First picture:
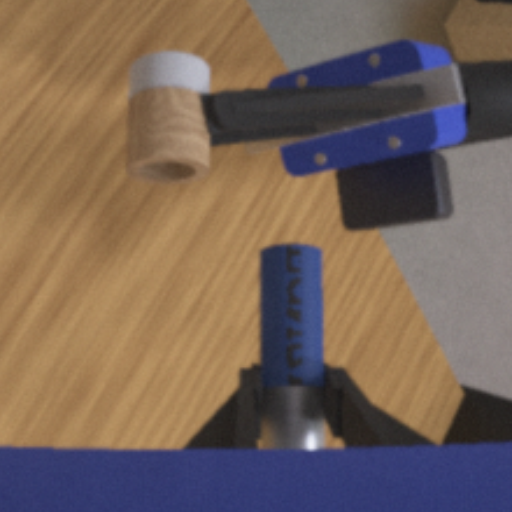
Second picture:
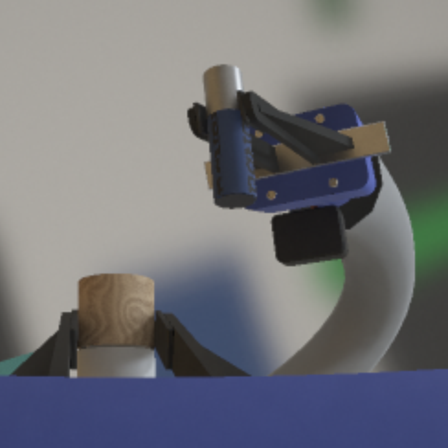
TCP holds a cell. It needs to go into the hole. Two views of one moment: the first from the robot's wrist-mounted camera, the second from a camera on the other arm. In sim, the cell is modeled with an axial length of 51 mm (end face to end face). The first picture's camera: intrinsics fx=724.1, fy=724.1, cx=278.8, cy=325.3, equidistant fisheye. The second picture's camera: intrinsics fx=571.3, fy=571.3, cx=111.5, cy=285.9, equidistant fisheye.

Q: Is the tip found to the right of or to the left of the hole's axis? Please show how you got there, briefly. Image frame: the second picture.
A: Tip at (235, 201), hole at (115, 282)
Gap along the axis ≈ 28.1 mm
Pushed straight in, it lands at (240, 285)
Its miss has a component of 124.9 px to the right
Scale that way ≈ 3.27 px/mm
Offset = 124.9 / 3.27 = 38.2 mm
So: Right

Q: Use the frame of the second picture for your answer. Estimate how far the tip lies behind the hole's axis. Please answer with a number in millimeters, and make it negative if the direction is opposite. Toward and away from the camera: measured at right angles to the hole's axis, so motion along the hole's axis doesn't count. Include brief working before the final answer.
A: The second picture: tip at (235, 201), hole at (115, 282)
The first picture: tip at (290, 250), hole at (167, 171)
Let g be the gap along the axis, d the offset away from the second picture's camera, and s the offset to the right in the second picture
s ≈ 38.2 mm
In the second picture it looks 26.4 mm out along the axis: 0.97 g - 0.23 d + 0.03 s = 26.4
In the first picture it looks 28.1 mm across the axis (right is positive): -0.52 d + 0.85 s = 28.1
Solving: g = 28.0 mm, d = 8.4 mm
So: +8.4

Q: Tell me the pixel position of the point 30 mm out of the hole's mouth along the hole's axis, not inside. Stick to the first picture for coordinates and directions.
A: (166, 280)

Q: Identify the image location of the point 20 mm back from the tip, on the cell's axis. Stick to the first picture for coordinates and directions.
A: (291, 337)

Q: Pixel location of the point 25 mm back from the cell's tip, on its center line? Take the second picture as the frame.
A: (229, 134)

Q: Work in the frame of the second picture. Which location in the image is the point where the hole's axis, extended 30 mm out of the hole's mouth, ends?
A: (115, 189)

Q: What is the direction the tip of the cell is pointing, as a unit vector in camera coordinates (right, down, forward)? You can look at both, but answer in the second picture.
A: [0.01, 0.97, -0.24]

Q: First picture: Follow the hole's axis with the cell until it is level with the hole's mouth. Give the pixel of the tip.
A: (287, 135)
